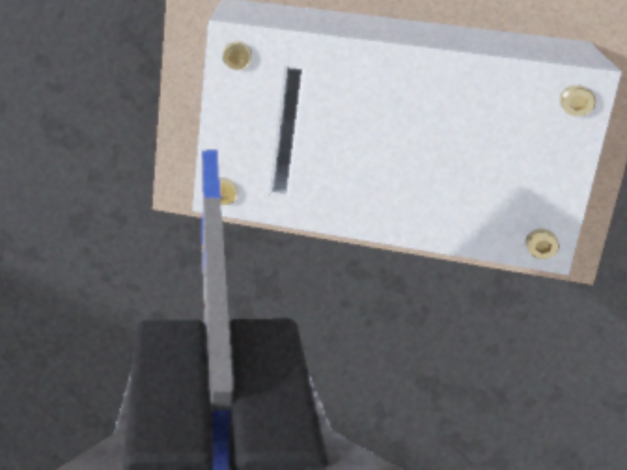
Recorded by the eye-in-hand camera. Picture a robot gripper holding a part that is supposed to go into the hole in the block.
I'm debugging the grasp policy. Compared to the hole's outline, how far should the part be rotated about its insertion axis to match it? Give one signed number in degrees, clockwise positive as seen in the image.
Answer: 3°
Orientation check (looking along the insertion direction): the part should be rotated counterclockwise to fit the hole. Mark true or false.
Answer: False
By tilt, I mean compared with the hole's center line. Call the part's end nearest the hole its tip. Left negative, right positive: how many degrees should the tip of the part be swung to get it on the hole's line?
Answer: 15°
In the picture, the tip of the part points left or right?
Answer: left
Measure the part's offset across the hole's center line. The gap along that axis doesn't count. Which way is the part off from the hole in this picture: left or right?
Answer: left
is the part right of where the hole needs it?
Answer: no
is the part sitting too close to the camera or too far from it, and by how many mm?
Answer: too close to the camera, 1 mm
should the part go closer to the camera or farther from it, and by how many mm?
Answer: farther from the camera, 1 mm
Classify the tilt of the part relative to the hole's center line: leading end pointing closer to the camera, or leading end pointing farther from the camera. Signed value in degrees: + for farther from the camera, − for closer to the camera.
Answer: -19
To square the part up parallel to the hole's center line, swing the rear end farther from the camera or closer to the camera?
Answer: Closer
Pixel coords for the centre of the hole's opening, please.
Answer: (286, 133)
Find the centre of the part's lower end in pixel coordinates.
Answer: (209, 208)
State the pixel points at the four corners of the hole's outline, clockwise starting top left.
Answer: (287, 68), (302, 70), (286, 196), (272, 193)
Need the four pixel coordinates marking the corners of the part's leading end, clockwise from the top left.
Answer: (201, 148), (217, 148), (216, 260), (202, 260)
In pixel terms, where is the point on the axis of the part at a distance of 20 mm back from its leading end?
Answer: (215, 342)
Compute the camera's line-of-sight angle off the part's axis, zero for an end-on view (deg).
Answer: 51
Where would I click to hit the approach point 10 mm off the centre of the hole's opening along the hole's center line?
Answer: (282, 158)
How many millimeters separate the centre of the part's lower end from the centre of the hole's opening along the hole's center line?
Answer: 32 mm
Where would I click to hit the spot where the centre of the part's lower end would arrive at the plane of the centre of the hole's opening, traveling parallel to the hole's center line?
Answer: (238, 117)
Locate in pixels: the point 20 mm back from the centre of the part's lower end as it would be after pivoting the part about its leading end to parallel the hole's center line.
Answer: (181, 296)
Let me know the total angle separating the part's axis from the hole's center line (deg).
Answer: 24
